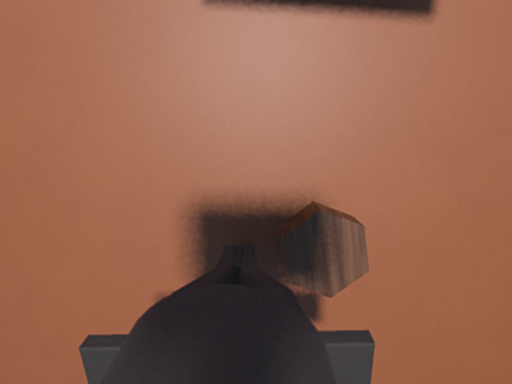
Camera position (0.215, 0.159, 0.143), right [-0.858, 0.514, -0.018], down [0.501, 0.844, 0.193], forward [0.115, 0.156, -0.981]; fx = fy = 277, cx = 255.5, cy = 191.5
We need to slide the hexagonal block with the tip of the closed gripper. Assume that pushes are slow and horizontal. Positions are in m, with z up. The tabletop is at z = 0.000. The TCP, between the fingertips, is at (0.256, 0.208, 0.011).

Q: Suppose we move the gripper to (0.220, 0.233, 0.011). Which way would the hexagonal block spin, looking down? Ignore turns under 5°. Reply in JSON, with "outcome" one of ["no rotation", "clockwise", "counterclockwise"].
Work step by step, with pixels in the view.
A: The push goes from (240, 262) to (325, 268).
In the view, it goes mostly right.
The center of mass is at (321, 248).
The push's line passes below the center of mass.
Pushing right, below the center of mass, turns it counterclockwise.
Answer: {"outcome": "counterclockwise"}
